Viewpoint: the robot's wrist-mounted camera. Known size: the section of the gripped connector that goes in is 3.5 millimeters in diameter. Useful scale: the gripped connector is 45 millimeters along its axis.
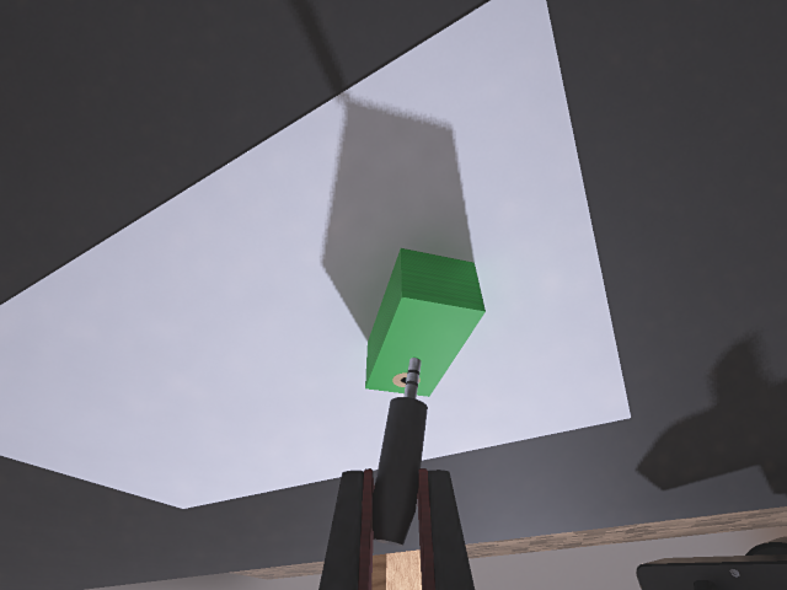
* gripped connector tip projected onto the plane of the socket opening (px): (414, 336)
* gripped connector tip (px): (415, 359)
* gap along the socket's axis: 8.5 mm

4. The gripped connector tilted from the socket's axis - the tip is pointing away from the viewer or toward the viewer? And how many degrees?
5° toward
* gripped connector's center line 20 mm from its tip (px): (405, 427)
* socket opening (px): (406, 380)

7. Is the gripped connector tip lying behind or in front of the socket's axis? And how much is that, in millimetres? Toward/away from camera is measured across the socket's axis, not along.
25.5 mm in front
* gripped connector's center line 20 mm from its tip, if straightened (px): (419, 425)

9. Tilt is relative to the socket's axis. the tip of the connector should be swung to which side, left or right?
left
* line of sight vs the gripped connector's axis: 61°
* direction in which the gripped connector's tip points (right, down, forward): [0.17, -0.77, 0.61]
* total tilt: 11°
